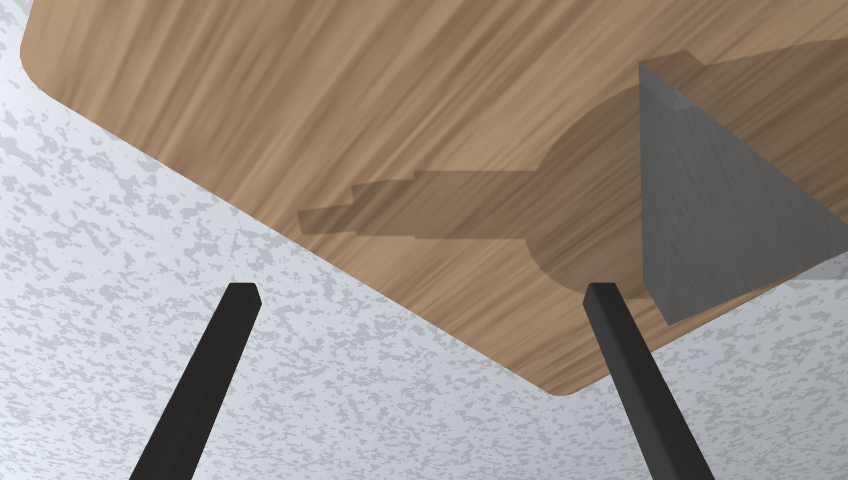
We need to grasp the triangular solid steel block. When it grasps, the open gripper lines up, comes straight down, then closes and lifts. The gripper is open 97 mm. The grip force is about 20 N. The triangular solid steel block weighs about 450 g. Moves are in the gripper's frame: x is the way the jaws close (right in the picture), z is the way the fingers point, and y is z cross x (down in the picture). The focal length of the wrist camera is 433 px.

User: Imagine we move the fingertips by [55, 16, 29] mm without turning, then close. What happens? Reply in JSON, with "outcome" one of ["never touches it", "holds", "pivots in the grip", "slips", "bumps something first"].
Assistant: {"outcome": "bumps something first"}
